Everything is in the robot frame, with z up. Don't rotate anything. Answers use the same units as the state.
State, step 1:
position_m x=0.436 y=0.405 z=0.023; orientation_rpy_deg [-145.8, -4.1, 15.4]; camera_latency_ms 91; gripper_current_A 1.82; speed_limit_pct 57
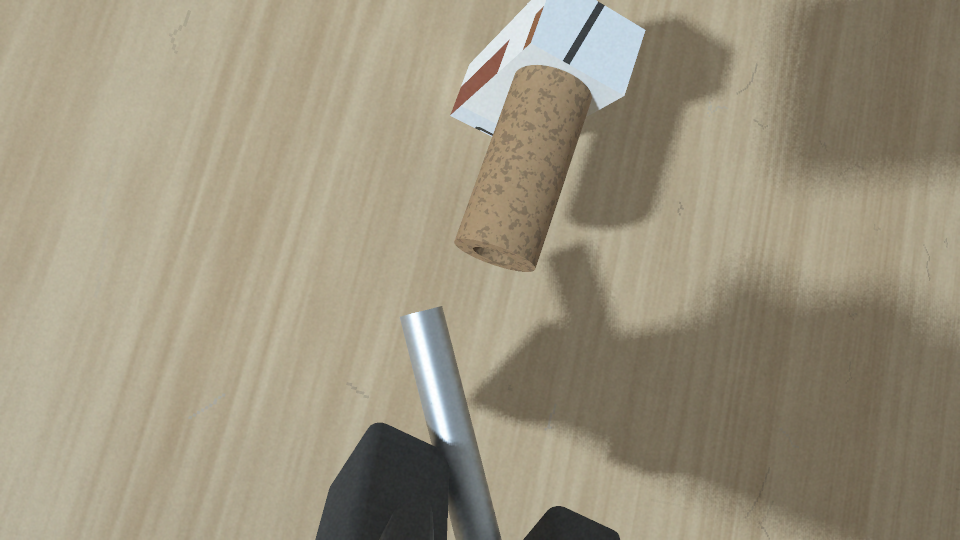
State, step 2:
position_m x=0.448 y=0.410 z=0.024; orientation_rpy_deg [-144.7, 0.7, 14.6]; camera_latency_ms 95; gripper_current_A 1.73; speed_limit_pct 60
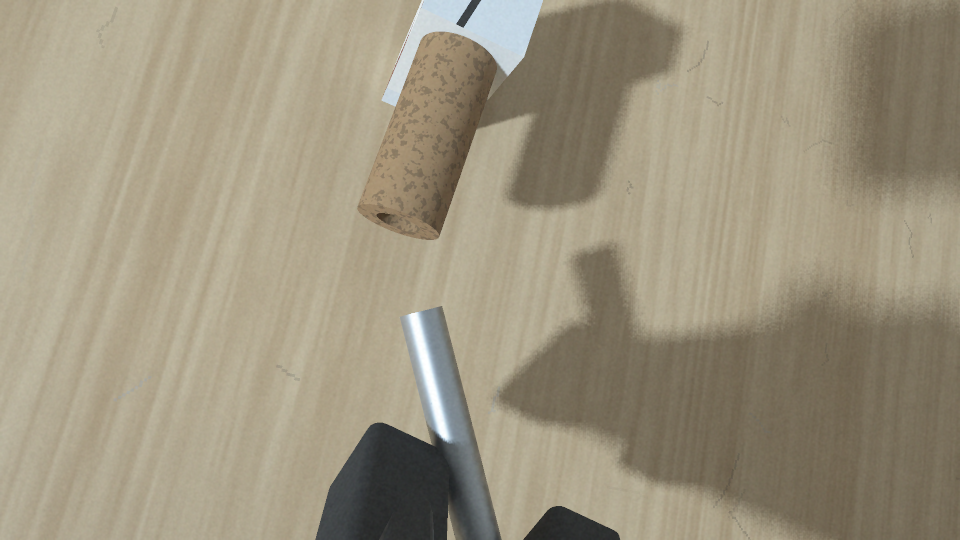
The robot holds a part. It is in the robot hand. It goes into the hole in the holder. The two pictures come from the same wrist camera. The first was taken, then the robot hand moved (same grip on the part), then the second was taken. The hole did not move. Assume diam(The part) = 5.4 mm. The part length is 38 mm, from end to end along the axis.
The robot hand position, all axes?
x=0.448 y=0.410 z=0.024

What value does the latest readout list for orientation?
[-144.7, 0.7, 14.6]
